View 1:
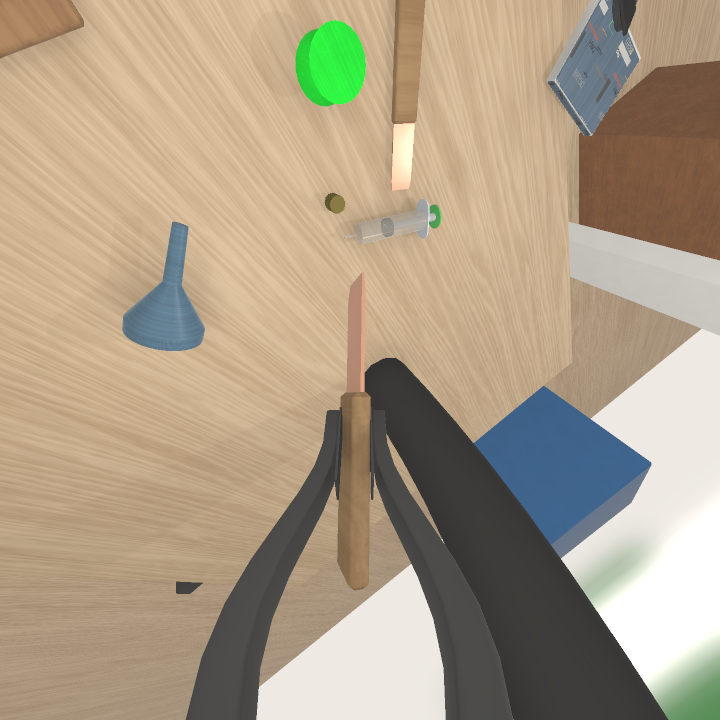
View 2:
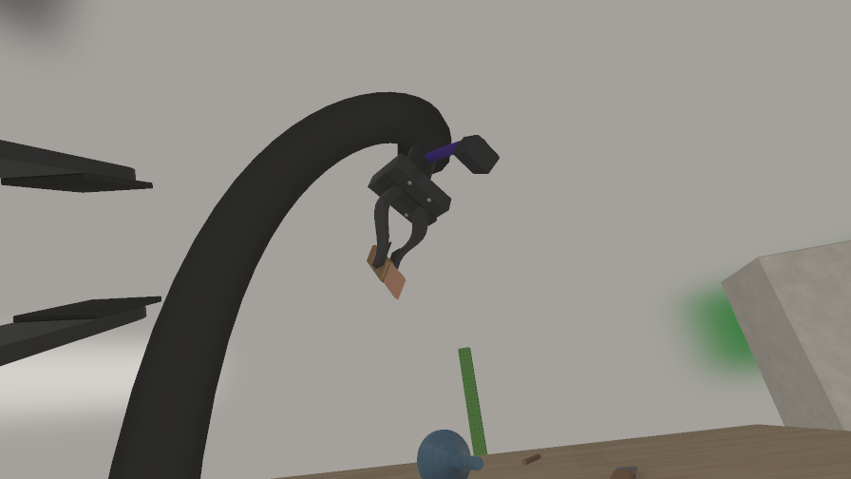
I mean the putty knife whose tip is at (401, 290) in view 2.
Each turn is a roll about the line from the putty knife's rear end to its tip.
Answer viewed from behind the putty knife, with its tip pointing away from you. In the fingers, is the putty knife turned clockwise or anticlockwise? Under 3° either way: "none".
clockwise
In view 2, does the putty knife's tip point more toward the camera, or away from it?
toward
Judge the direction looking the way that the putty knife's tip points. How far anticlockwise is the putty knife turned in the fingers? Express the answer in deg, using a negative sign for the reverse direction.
-18
